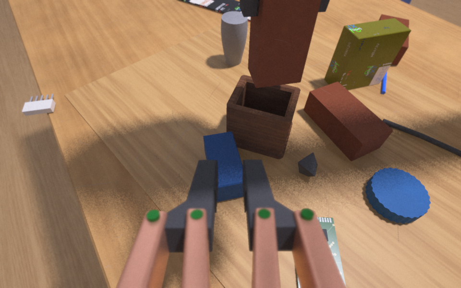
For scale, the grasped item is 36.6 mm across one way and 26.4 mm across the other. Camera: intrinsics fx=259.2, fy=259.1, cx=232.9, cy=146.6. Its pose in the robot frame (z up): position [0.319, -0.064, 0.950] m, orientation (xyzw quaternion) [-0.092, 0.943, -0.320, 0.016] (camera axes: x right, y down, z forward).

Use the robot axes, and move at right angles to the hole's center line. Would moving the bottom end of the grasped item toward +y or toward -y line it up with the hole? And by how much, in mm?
+y, 5.7 mm
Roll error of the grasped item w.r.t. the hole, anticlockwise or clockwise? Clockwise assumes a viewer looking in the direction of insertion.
Anticlockwise
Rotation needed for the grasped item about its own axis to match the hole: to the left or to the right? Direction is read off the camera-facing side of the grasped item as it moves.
Left
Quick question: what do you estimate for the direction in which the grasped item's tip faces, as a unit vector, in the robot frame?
[-0.03, 0.02, -1.00]
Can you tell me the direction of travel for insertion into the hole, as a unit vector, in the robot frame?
[0.00, 0.00, -1.00]
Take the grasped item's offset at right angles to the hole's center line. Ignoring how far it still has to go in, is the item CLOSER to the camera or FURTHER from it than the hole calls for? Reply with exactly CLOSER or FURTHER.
FURTHER
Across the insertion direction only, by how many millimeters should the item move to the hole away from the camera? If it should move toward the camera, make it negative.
-5.8 mm
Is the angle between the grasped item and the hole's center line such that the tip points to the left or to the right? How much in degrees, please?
Right, 2°
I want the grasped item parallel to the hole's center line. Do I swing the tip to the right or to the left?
Left
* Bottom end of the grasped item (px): (273, 75)
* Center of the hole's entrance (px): (264, 96)
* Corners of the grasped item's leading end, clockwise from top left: (248, 69), (289, 64), (299, 82), (256, 88)
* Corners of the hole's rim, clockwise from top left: (246, 79), (292, 90), (284, 115), (235, 102)
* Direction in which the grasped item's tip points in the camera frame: [0.00, 0.63, 0.78]
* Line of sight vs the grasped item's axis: 55°
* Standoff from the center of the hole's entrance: 18.0 mm
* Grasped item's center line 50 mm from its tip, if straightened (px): (284, 13)
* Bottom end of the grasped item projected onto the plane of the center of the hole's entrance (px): (270, 92)
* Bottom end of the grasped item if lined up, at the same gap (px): (267, 79)
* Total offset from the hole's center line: 7.1 mm
